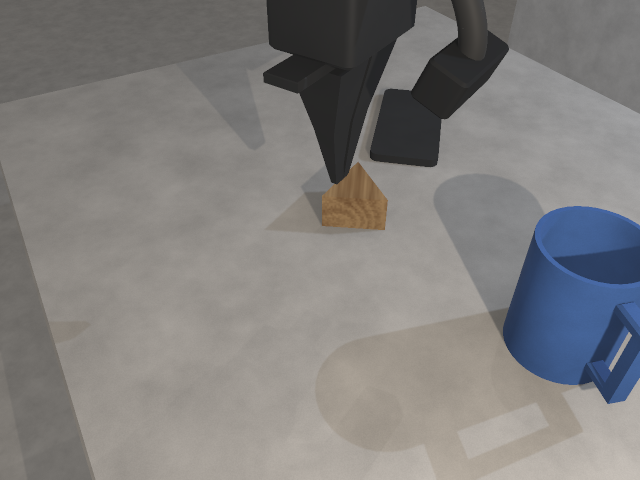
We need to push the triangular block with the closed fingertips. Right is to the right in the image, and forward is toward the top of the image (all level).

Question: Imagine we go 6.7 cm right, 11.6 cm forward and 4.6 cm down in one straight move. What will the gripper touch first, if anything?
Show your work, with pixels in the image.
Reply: Path of the gripper's tip: [339, 179] to [412, 144]
Height above the table: 11.0 cm to 6.4 cm
Nothing is in the way.
Answer: Nothing
